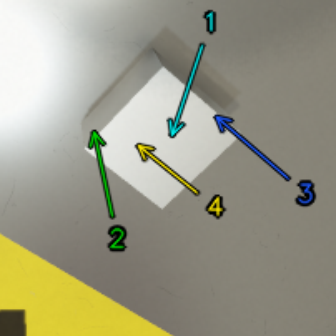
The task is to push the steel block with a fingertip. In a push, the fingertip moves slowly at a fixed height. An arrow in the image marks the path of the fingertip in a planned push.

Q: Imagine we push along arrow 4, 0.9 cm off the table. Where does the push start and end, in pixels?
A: From (197, 192) to (138, 145)

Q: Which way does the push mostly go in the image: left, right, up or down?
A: left

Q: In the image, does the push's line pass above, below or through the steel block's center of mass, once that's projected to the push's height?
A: Below it

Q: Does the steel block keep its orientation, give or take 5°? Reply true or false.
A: false
